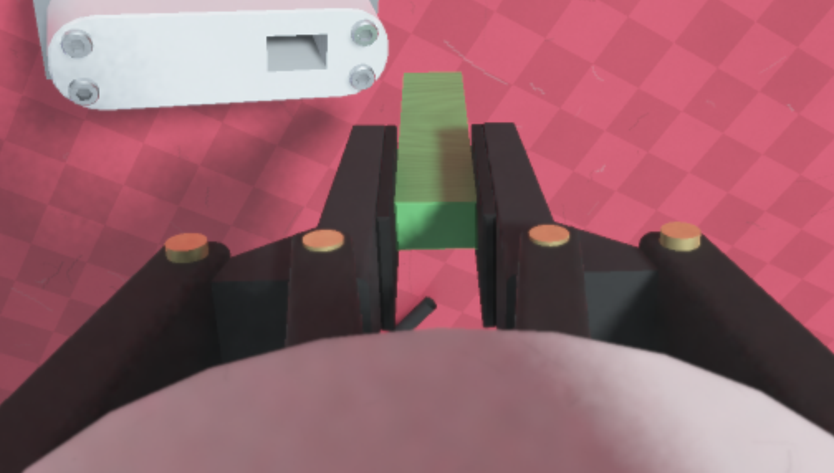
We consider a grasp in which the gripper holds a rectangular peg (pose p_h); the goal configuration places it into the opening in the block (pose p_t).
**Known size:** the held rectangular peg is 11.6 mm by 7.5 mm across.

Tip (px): [433, 89]
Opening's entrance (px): [297, 53]
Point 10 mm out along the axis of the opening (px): [307, 78]
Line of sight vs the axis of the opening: 30.4 degrees
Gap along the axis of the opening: 11.5 mm
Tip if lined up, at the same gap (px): [308, 82]
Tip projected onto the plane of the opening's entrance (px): [417, 61]
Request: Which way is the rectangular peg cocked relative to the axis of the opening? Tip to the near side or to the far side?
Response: Far side
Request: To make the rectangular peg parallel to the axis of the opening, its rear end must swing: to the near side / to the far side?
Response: Far side
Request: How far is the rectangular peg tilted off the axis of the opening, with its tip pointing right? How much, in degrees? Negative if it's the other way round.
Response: +9.8
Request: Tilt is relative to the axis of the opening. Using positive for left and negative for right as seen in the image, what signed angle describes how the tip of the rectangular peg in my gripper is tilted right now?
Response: -9.8°
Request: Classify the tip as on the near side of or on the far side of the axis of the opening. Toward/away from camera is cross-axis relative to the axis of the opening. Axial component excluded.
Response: Far side
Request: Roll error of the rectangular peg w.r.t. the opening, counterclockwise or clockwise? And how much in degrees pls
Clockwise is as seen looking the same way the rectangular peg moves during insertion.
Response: Counterclockwise, 4.9 degrees
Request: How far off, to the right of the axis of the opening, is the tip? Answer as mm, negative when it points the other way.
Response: +21.5
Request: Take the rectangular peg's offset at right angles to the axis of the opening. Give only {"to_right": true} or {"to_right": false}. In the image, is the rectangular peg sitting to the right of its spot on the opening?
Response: {"to_right": true}
